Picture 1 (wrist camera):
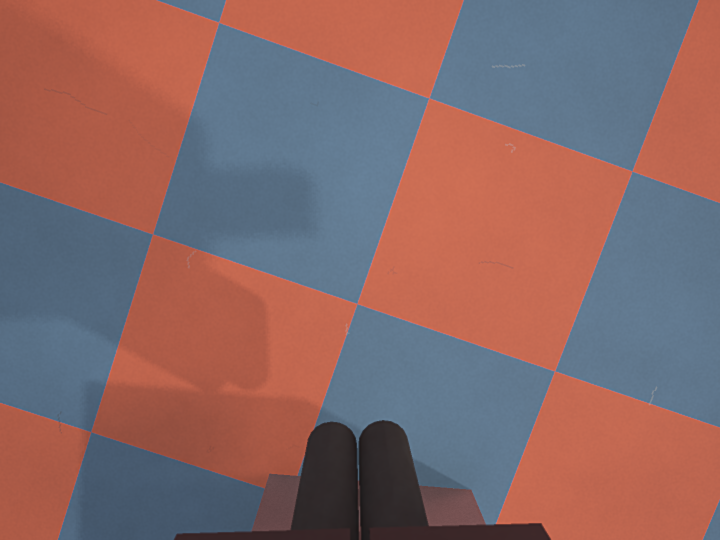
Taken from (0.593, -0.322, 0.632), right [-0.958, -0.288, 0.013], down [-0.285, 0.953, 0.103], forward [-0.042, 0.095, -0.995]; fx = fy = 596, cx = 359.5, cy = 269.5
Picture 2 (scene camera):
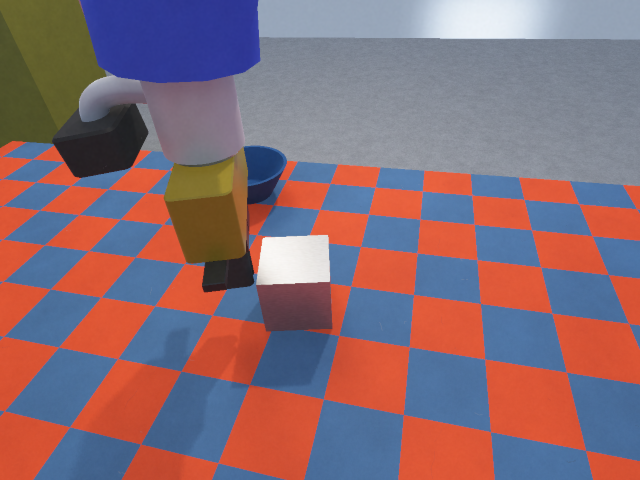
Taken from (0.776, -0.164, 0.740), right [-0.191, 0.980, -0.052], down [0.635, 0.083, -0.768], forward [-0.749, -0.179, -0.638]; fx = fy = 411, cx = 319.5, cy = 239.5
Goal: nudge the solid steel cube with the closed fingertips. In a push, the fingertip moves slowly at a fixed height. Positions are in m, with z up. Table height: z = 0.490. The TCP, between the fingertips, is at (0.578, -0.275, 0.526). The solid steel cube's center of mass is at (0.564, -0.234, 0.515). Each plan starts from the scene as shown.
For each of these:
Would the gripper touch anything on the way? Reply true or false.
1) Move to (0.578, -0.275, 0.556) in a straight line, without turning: false
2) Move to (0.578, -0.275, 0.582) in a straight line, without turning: false
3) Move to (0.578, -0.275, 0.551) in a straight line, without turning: false
